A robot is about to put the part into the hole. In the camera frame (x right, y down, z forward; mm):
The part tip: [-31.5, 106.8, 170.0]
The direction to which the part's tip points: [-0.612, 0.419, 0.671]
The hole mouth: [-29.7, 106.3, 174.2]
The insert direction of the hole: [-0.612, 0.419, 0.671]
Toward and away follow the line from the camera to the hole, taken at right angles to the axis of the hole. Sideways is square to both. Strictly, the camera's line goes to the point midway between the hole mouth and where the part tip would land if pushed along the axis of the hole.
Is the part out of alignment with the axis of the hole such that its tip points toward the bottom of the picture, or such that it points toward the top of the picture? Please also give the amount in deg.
0.0 degrees
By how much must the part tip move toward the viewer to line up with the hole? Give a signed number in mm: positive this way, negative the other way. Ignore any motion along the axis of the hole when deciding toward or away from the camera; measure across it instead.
-3
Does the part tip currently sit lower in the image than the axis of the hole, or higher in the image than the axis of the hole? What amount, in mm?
lower, 3 mm
